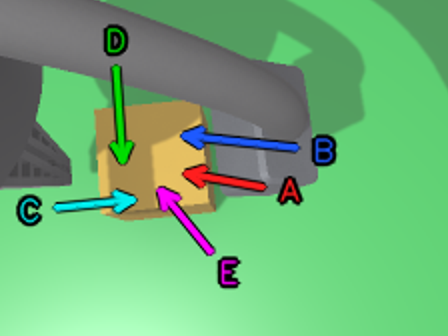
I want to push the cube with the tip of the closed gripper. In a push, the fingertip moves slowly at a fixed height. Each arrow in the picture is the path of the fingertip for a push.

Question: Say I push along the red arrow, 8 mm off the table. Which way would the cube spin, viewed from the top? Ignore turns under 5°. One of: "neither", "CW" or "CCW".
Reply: neither
